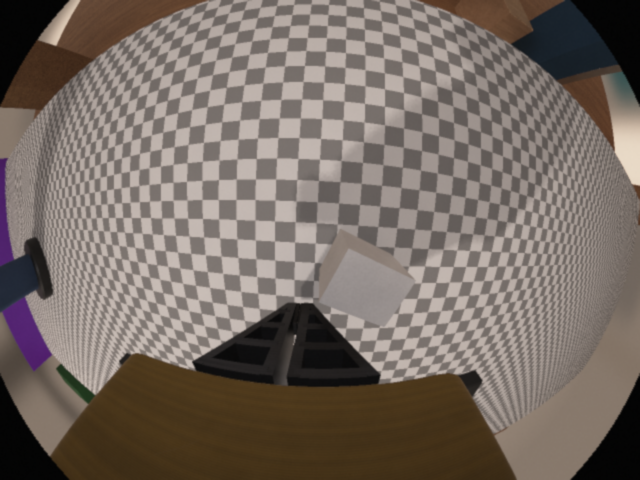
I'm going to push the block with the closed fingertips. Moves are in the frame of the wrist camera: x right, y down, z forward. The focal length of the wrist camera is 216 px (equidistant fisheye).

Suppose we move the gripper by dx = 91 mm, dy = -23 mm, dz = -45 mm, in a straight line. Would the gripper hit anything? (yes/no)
yes
